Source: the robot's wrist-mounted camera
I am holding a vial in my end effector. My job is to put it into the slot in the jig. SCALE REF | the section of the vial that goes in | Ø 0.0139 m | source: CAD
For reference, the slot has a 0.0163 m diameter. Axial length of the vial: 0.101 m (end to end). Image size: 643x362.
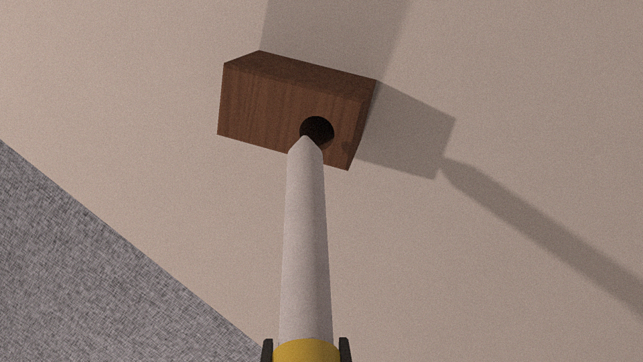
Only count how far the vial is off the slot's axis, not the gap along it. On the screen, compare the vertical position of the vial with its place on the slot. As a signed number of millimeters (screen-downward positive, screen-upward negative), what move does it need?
+2.3 mm

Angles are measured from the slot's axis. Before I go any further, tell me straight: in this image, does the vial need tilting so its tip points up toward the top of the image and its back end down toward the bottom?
No

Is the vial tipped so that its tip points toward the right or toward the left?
Its tip points toward the left.

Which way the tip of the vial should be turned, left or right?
It should be turned to the right.

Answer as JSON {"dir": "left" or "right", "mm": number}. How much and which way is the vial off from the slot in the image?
{"dir": "left", "mm": 1.5}
